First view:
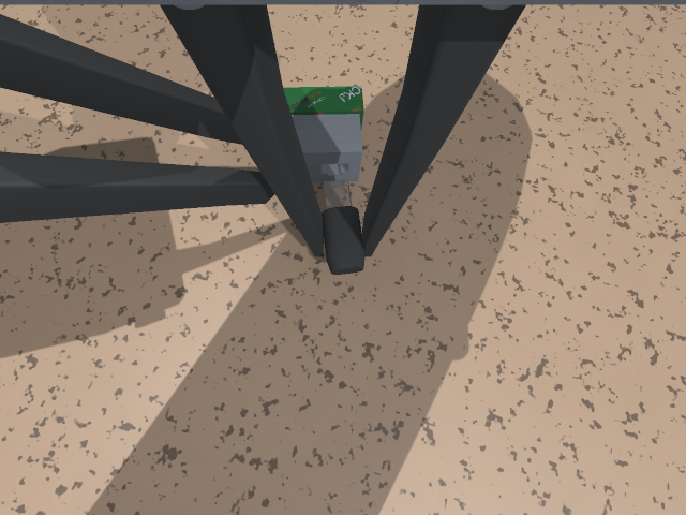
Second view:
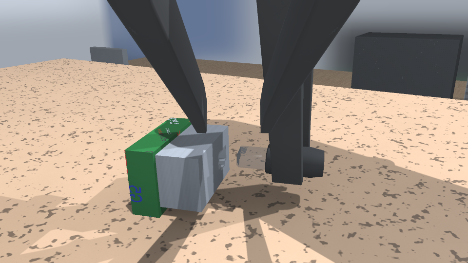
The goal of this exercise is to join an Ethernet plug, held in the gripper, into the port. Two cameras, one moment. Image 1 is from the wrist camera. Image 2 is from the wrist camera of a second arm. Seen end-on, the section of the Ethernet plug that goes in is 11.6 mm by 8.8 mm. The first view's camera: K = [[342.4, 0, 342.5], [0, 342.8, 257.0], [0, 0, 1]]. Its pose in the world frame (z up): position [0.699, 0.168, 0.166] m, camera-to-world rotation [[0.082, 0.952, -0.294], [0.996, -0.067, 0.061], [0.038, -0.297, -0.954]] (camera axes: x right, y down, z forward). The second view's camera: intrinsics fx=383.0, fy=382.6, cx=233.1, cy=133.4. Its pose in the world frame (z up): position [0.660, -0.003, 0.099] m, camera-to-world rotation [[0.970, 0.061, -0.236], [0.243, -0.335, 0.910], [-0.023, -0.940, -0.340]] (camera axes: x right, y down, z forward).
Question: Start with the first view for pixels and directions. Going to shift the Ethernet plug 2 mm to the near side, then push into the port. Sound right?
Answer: No. That move goes the wrong way. Swing the Ethernet plug's back end 4 degrees left and 2 degrees to the near side, pivoting on its tip. Twist it 2 degrees clockwise, as seen from its back end. Shift the Ethernet plug 2 mm to the far side. Then guide it straight in.
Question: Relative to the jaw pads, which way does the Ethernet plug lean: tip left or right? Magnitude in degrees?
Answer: 7 degrees left
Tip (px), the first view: (336, 183)
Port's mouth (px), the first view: (335, 168)
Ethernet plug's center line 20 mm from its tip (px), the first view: (341, 222)
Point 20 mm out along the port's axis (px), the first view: (337, 205)
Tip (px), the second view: (238, 155)
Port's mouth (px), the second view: (222, 156)
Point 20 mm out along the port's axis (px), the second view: (259, 160)
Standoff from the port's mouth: 9 mm
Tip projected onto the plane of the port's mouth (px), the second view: (222, 154)
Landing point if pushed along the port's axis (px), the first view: (335, 166)
